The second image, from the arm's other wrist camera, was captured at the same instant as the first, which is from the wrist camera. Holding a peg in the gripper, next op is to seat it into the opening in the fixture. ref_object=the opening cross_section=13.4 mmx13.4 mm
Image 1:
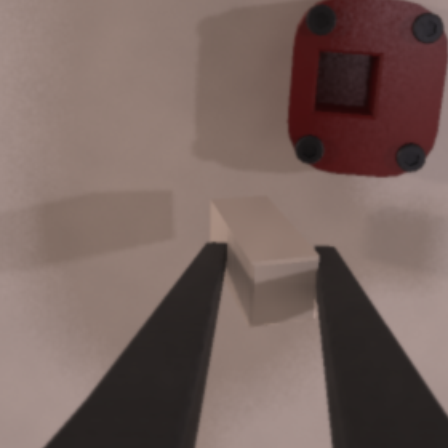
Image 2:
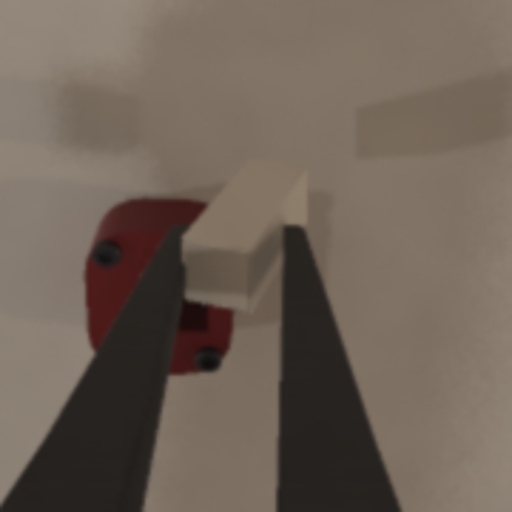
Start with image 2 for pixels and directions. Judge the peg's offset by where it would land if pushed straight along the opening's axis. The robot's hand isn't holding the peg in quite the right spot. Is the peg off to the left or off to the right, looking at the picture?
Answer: It's off to the right.
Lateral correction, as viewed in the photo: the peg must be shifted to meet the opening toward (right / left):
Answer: Left
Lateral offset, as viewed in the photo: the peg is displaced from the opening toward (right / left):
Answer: Right
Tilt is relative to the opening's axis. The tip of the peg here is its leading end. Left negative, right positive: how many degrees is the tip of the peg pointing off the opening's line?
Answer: 19°
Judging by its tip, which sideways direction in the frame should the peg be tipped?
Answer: Left
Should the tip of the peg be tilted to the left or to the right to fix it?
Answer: The tip should be tilted to the left.
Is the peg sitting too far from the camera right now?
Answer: No
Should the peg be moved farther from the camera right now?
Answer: Yes
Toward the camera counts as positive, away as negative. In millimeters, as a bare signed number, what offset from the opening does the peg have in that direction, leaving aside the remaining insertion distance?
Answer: 35.3
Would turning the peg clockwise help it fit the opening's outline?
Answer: Yes.
